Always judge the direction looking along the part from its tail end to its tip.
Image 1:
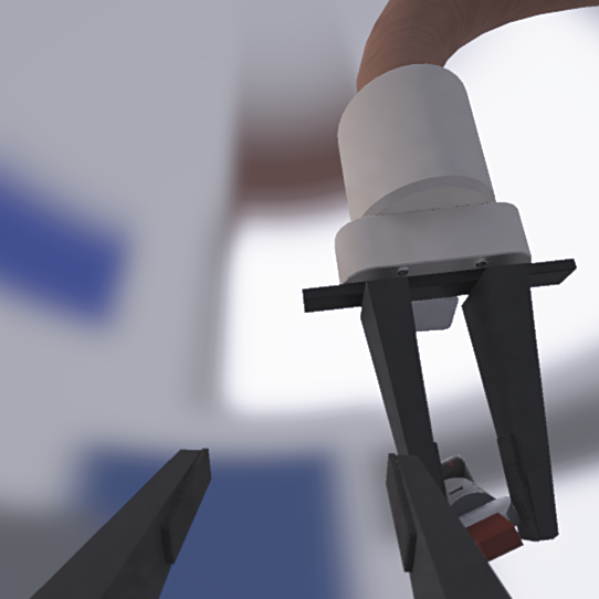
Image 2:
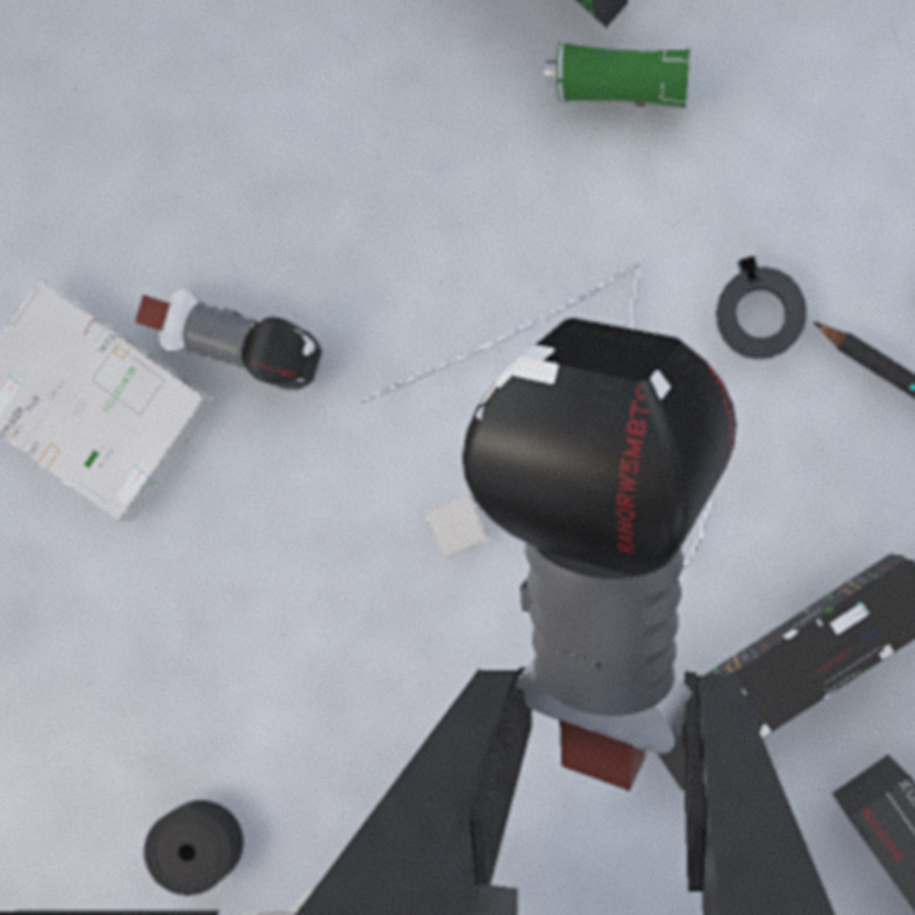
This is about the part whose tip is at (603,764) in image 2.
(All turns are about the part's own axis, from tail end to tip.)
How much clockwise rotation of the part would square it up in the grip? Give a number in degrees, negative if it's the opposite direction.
-20
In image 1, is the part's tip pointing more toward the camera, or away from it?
Toward
